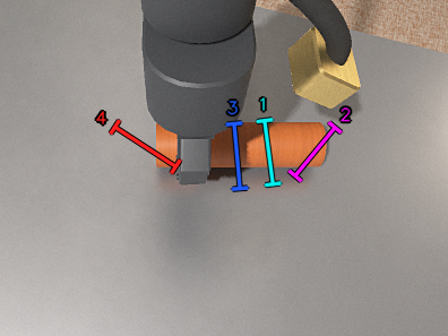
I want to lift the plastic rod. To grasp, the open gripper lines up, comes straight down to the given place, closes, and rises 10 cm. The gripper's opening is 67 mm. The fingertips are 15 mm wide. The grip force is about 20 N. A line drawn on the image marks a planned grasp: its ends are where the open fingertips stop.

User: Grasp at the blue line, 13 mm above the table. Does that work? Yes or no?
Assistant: Yes
